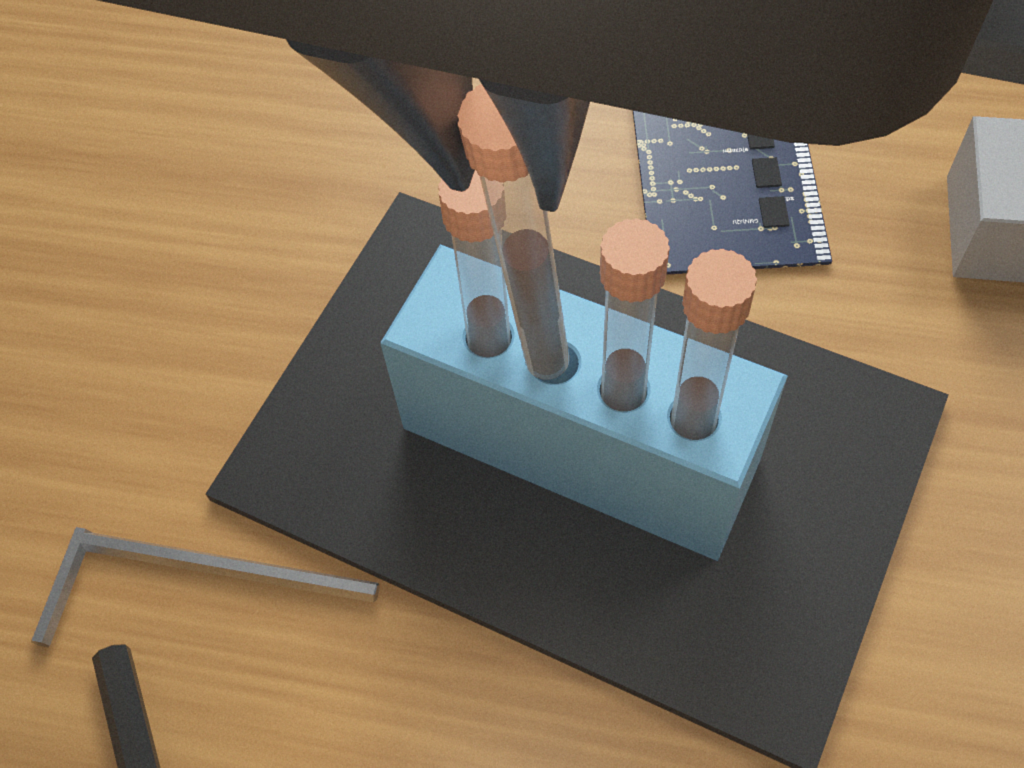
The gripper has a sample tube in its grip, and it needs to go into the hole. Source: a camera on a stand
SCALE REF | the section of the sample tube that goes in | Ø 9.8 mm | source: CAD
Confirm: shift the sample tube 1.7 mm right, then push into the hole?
Not yet. Swing the sample tube's back end 3° right and 8° away from the camera, pivoting on its tip. Then make that move, and guide it straight in.
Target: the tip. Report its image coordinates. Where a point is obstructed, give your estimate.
(547, 360)
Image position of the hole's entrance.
(555, 361)
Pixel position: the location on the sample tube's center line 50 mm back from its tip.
(527, 258)
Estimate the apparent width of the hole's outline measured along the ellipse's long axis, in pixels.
47 px
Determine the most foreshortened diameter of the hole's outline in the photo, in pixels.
41 px
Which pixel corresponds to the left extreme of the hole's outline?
(531, 362)
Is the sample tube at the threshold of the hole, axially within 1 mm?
yes
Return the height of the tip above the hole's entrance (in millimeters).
0.8 mm
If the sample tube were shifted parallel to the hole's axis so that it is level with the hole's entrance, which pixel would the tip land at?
(547, 362)
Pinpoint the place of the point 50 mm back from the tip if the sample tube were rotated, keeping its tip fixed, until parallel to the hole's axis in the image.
(542, 226)
